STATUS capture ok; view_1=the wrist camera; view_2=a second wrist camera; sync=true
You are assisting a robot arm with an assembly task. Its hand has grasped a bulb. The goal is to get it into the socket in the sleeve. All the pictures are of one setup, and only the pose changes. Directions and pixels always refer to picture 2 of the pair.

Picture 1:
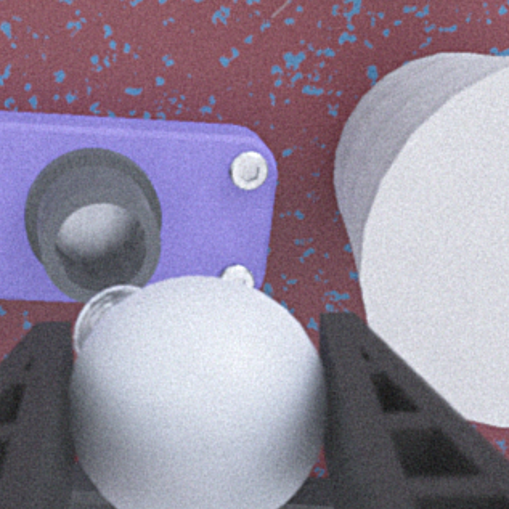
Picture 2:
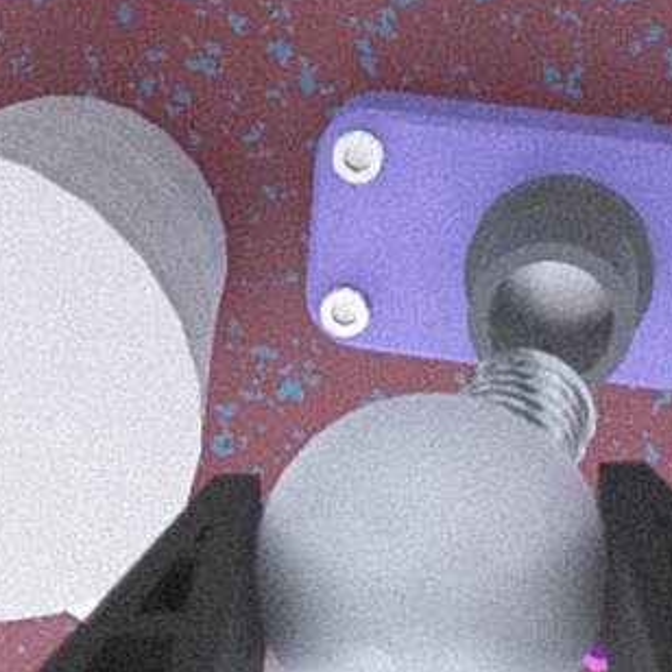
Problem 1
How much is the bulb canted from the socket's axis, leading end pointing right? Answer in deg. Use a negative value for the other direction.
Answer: +11
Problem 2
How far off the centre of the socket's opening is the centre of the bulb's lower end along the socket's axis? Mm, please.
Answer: 30 mm

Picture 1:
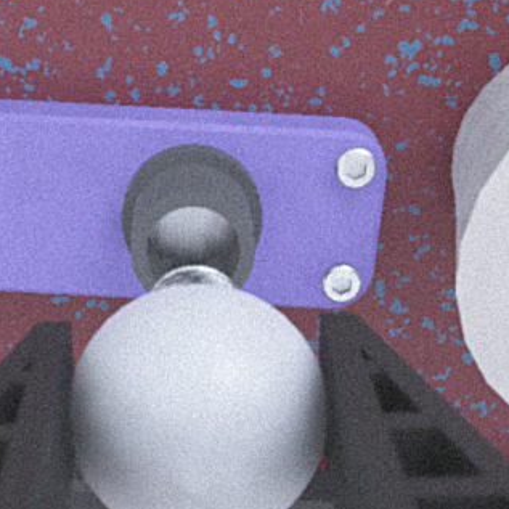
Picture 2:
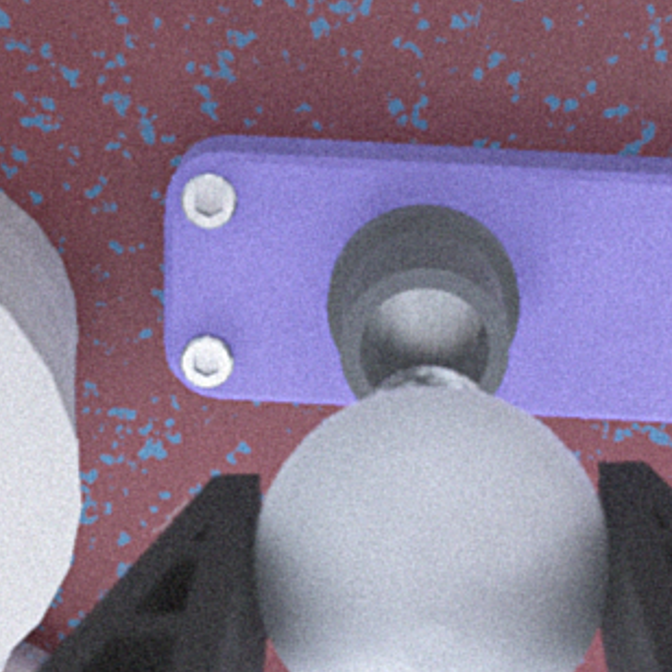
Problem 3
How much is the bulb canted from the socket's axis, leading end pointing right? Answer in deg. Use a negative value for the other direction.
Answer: 0
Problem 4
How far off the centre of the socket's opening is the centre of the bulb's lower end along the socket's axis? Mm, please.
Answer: 23 mm

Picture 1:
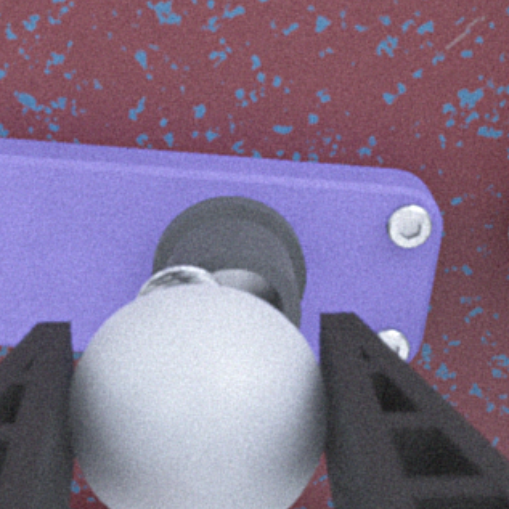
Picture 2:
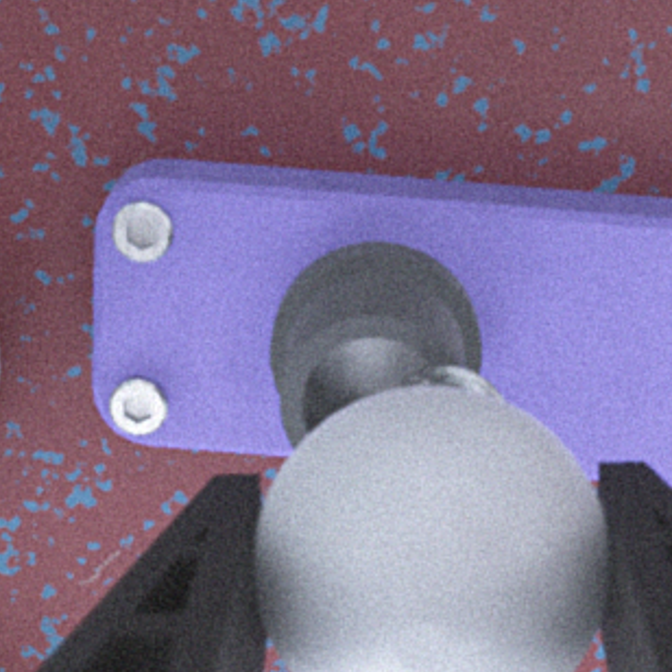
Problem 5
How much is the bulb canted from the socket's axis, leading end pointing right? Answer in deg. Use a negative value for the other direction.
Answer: +3
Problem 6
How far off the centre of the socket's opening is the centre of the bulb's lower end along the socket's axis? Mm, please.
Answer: 1 mm
